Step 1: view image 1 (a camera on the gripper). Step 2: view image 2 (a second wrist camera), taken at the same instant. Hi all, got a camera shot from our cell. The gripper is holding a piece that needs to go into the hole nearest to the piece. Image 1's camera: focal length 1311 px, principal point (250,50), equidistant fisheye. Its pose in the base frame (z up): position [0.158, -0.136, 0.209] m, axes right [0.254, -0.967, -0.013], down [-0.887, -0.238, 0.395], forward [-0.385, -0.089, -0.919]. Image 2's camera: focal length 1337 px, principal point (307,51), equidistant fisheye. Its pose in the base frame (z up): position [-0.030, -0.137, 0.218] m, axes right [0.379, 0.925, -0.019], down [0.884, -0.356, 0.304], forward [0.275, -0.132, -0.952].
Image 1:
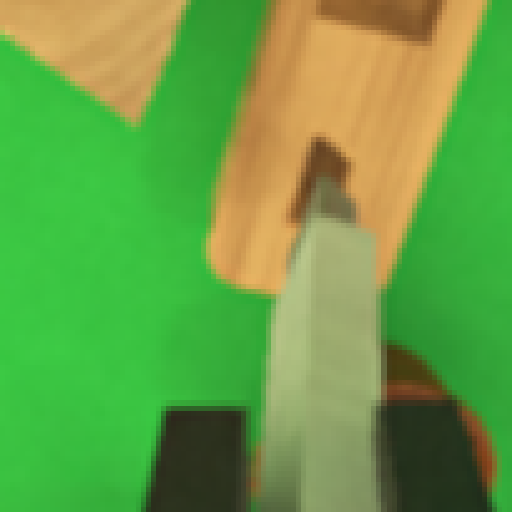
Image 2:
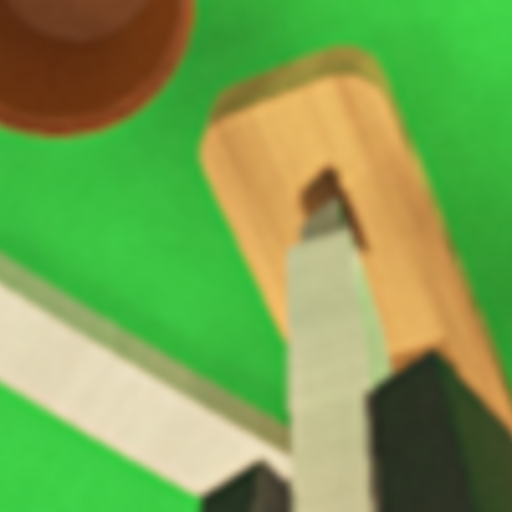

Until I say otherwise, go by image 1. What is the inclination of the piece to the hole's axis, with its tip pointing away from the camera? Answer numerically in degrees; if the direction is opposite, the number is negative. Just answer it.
1

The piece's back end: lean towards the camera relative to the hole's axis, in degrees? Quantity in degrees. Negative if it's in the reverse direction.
1

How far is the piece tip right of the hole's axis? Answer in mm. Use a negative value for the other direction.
0.1

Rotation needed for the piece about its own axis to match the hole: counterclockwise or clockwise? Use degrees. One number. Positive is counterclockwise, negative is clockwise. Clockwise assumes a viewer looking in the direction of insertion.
4

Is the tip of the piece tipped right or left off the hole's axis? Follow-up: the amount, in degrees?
right, 3 degrees
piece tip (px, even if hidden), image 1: (325,223)
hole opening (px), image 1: (322,186)
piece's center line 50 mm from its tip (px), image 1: (319,420)
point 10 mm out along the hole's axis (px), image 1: (324,216)
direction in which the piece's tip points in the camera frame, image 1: [0.06, -0.38, 0.92]
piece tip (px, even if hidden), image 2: (331,249)
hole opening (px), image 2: (331,217)
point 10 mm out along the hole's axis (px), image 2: (331,243)
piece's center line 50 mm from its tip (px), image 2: (349,418)
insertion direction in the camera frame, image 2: [0.02, -0.30, 0.95]
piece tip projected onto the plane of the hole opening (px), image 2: (331,217)
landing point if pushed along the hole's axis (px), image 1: (322,186)

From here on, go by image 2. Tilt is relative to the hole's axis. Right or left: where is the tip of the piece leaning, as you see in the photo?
left
